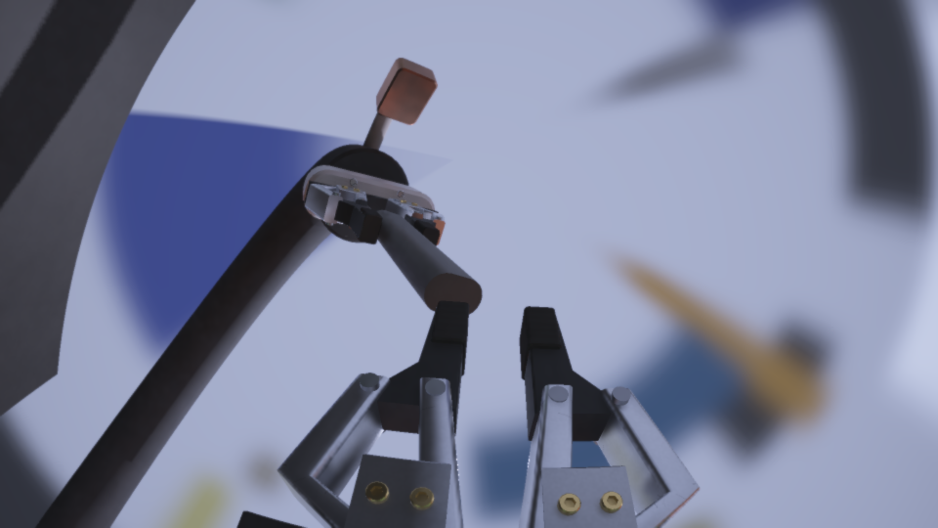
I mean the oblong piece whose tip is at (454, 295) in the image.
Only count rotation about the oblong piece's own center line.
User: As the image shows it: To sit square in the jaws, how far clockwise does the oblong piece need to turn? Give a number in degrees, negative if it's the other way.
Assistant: -5
